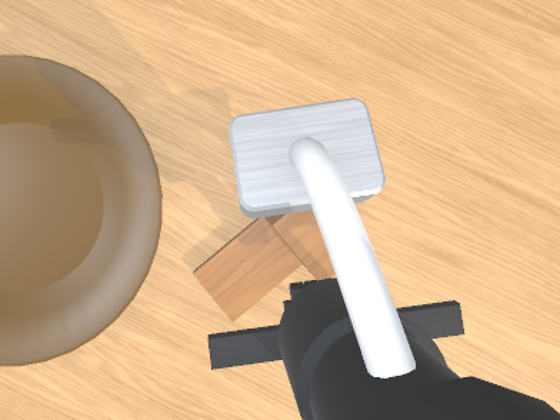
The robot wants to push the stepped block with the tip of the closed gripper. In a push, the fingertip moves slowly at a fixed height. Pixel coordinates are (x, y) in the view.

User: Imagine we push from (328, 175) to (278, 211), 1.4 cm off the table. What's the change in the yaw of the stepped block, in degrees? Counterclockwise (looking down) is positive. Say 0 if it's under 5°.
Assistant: 44
